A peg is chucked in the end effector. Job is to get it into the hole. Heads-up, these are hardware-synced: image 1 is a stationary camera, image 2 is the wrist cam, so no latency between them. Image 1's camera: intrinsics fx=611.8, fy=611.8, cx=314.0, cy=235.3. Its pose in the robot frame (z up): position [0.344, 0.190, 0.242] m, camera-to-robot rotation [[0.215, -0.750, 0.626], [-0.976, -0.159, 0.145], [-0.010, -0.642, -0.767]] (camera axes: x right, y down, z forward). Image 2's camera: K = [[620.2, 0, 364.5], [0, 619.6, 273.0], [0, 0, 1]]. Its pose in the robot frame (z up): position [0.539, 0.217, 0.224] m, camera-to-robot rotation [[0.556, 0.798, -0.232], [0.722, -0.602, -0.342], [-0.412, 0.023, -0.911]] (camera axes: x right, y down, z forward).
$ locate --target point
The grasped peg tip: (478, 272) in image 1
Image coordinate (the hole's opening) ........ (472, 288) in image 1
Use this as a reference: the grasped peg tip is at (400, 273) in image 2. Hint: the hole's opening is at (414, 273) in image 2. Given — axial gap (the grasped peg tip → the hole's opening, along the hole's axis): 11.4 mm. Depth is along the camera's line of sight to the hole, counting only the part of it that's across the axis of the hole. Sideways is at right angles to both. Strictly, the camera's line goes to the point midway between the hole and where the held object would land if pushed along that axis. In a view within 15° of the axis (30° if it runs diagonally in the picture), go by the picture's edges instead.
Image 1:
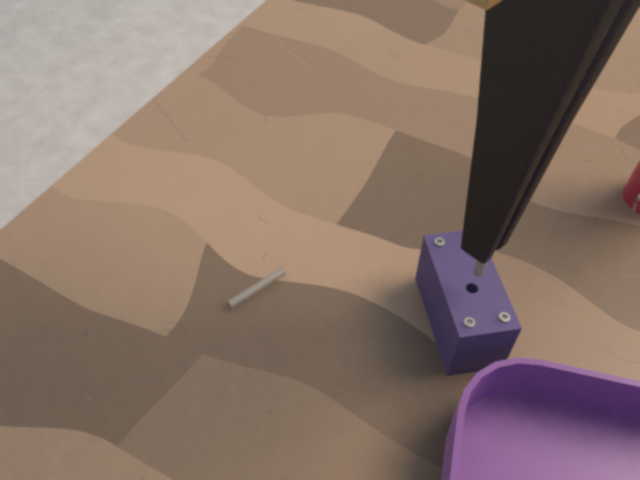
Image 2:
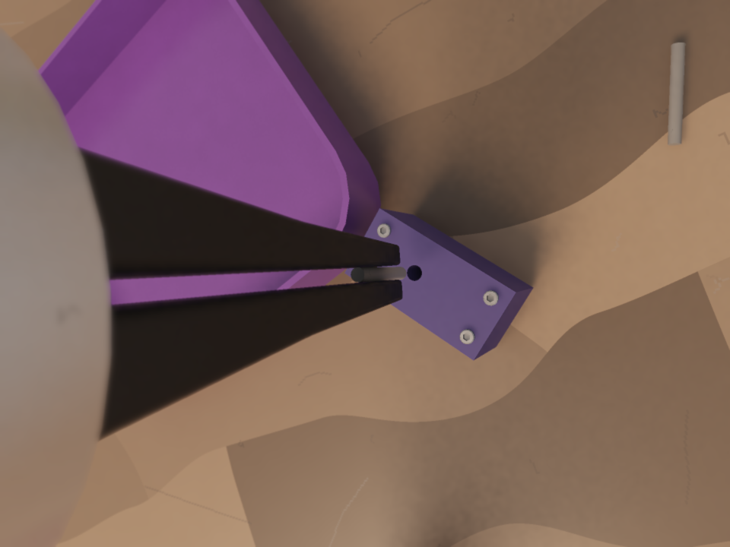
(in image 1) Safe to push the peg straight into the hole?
Yes. It's lined up and straight, so slide it straight in.

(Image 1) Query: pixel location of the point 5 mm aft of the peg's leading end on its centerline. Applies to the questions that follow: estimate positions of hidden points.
(480, 265)

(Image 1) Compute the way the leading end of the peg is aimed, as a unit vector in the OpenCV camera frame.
[0.02, 0.64, 0.77]

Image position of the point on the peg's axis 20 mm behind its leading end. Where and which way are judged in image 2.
(374, 274)

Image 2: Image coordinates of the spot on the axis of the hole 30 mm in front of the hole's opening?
(378, 275)

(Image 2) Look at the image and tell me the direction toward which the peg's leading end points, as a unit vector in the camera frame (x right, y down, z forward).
[0.41, -0.01, 0.91]

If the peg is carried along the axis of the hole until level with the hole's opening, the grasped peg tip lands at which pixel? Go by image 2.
(412, 272)

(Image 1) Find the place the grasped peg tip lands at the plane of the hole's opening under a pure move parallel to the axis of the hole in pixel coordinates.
(472, 289)
